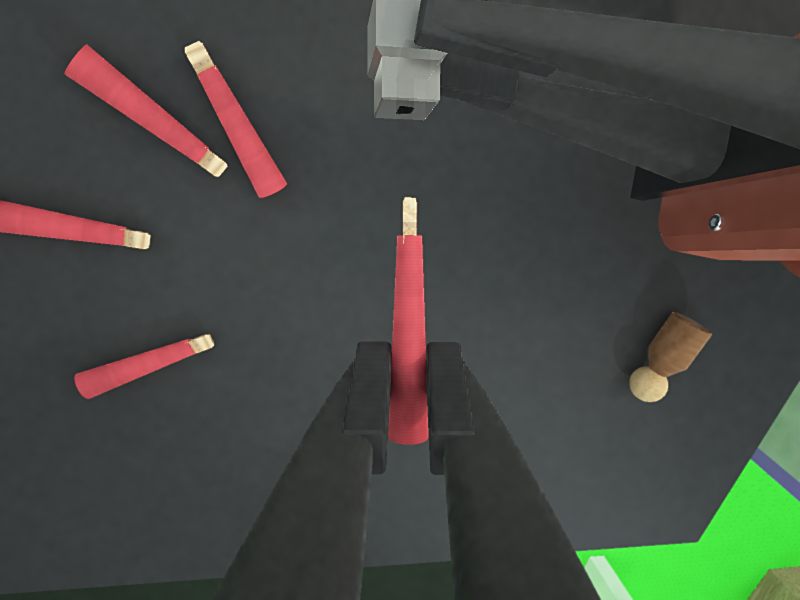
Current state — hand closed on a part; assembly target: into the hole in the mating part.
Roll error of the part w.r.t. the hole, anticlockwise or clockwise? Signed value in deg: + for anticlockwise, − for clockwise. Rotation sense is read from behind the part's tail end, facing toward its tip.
10
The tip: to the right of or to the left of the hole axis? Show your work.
Tip at (409, 198), hole at (405, 110)
Gap along the axis ≈ 21.7 mm
Pushed straight in, it lands at (410, 95)
Its miss has a component of 5.4 px to the right
Scale that way ≈ 4.5 px/mm
Offset = 5.4 / 4.5 = 1.2 mm
Answer: Right
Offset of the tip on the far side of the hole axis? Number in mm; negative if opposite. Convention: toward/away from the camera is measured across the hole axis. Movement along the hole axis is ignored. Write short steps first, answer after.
Tip at (409, 198), hole at (405, 110)
Gap along the axis ≈ 21.7 mm
Pushed straight in, it lands at (410, 95)
Its miss has a component of 14.9 px nearer to the camera
Scale that way ≈ 1.32 px/mm
Offset = 14.9 / 1.32 = 11.3 mm
Answer: -11.3
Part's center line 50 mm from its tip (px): (408, 427)
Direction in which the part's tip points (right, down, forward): [0.01, -1.00, -0.06]
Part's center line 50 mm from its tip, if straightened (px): (408, 427)
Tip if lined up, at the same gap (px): (404, 204)
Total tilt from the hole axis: 0°
